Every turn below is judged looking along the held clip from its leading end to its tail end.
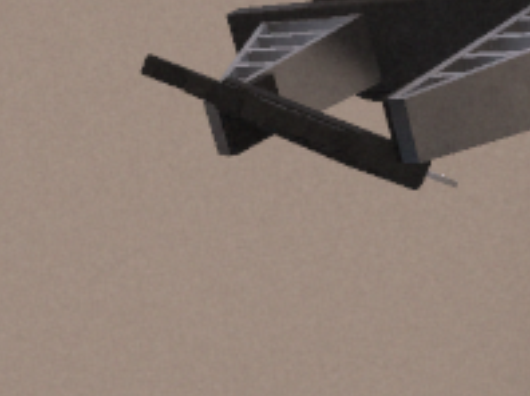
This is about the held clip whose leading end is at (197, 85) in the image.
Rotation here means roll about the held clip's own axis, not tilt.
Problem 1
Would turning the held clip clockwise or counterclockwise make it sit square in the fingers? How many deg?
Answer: counterclockwise, 15.3 deg

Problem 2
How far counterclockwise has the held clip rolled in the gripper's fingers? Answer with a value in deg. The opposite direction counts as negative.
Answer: -15.3

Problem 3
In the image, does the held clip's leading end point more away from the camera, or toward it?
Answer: toward
